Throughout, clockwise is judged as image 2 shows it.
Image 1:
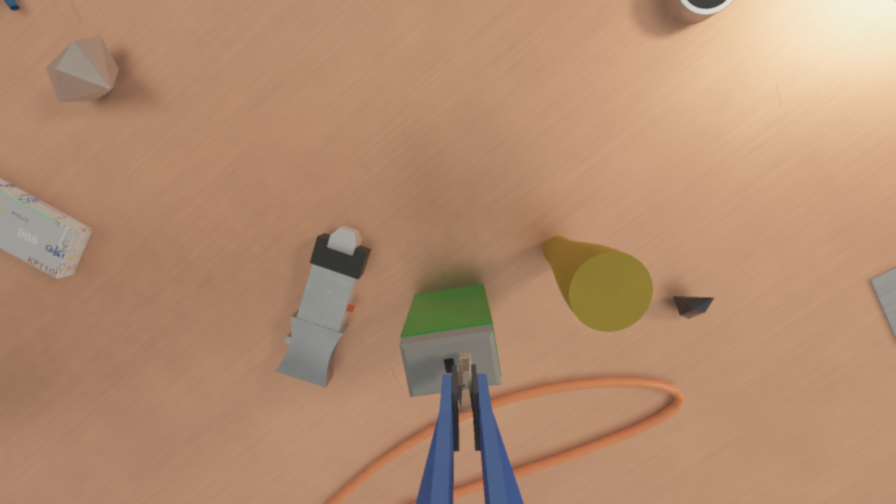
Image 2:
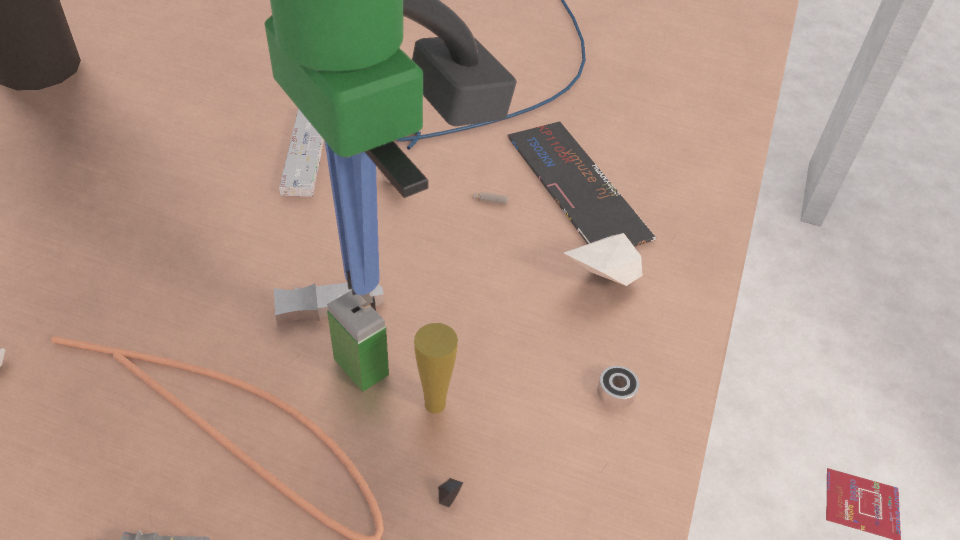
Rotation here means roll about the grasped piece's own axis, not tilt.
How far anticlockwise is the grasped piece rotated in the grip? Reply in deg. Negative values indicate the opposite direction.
6
